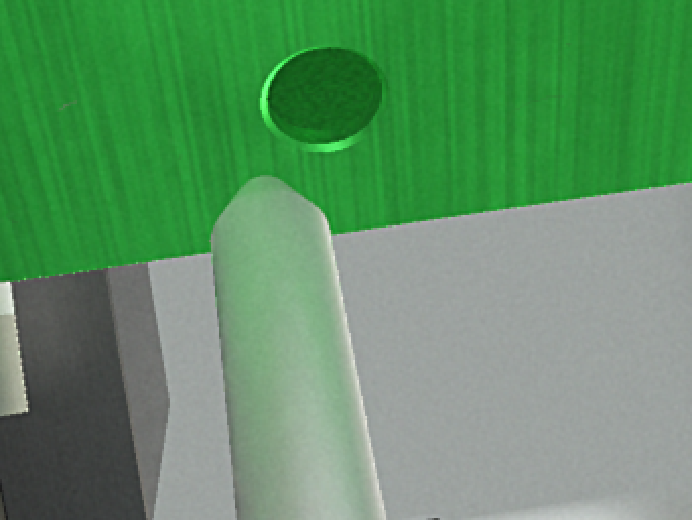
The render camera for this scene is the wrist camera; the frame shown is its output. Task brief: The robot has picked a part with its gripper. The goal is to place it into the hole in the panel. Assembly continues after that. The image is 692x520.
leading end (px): (264, 195)
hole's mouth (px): (325, 100)
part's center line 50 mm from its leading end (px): (305, 484)
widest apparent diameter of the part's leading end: 50 px
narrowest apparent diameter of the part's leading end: 39 px
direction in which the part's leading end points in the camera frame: [-0.14, -0.65, 0.75]

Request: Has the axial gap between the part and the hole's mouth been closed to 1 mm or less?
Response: no
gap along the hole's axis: 9 mm
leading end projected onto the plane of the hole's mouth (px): (257, 155)

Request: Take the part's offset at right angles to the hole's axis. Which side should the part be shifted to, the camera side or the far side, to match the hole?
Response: The camera side, 7 mm.

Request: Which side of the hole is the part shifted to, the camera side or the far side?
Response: The far side, 7 mm.
